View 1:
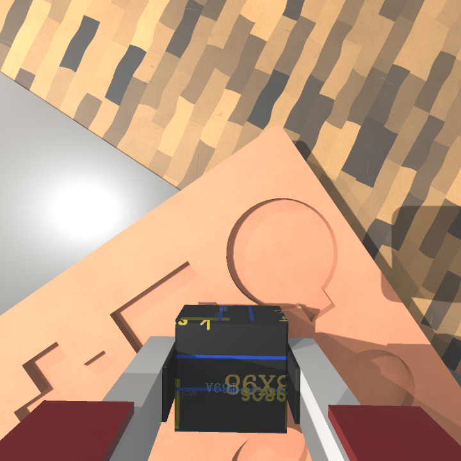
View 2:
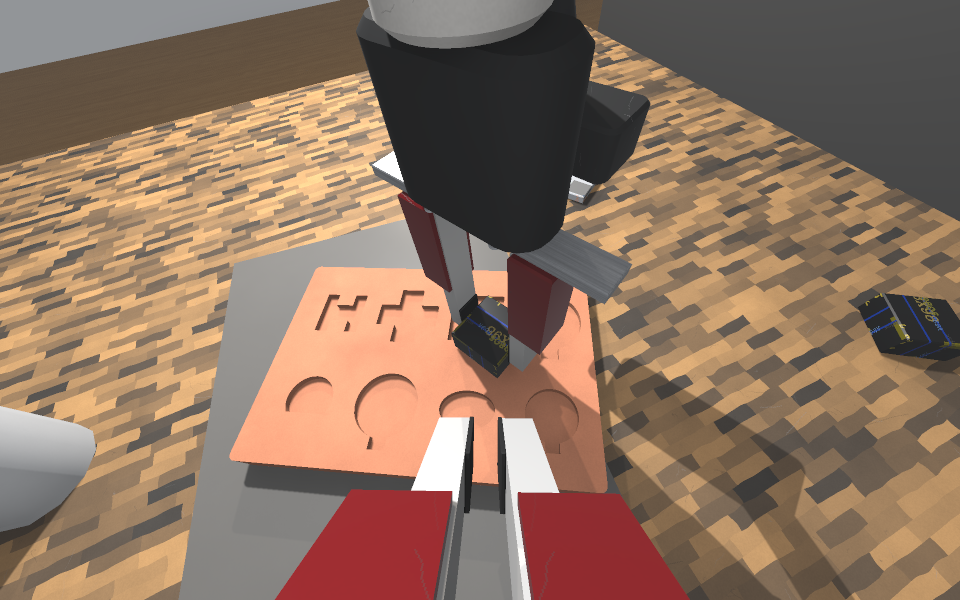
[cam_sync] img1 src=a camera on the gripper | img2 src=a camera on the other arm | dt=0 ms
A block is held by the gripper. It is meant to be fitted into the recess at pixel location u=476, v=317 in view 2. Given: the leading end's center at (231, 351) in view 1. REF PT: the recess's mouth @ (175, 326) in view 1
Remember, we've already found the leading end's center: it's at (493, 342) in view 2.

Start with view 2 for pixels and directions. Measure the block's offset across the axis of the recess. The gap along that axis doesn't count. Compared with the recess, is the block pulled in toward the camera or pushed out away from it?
Pulled in
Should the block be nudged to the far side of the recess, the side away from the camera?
Yes
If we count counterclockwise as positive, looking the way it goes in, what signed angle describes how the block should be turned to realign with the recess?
35°
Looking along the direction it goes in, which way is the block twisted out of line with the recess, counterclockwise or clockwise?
It's twisted 35° clockwise out of line.
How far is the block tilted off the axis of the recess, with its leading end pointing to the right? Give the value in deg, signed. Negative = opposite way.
0
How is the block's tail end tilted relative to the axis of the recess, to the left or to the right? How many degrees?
0°
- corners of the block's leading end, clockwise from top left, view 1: (187, 306), (276, 307), (275, 396), (186, 395)
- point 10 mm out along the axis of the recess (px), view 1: (170, 335)
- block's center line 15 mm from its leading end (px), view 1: (231, 369)
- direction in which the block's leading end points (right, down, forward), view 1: [0.01, -0.01, 1.00]
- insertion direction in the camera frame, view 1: [0.01, -0.01, 1.00]
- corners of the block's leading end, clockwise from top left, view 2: (489, 311), (529, 338), (497, 377), (457, 346)
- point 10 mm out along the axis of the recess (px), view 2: (475, 310)
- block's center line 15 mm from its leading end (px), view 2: (492, 332)
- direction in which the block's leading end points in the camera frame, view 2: [0.06, 0.55, 0.83]
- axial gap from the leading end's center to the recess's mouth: 2 mm
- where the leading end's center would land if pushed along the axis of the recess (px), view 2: (493, 343)
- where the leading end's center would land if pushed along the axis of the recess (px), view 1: (231, 349)
